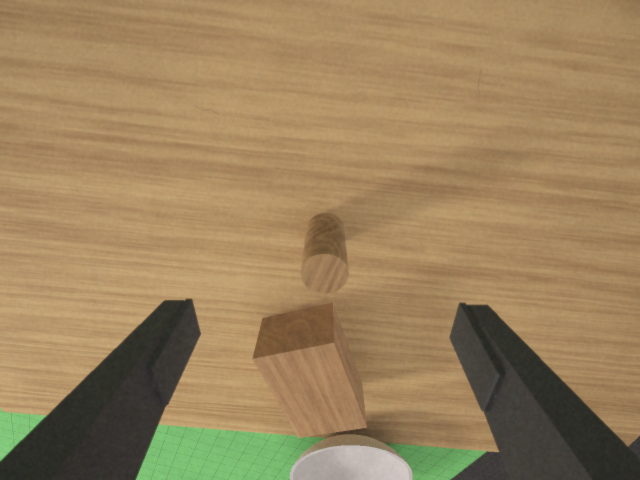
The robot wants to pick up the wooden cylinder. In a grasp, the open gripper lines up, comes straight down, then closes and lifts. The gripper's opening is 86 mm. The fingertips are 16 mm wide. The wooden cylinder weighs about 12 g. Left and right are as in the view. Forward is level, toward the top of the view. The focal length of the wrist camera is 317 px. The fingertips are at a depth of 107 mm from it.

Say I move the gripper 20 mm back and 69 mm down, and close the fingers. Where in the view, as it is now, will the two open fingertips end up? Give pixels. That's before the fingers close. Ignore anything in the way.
[249, 256] and [403, 257]

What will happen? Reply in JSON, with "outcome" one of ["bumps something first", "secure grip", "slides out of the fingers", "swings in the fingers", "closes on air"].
{"outcome": "secure grip"}

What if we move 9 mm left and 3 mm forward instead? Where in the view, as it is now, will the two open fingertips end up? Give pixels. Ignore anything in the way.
[167, 308] and [426, 312]

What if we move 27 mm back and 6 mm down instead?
[215, 355] and [433, 359]

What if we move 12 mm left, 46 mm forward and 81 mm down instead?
[214, 130] and [391, 131]

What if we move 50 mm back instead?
[220, 406] and [428, 410]
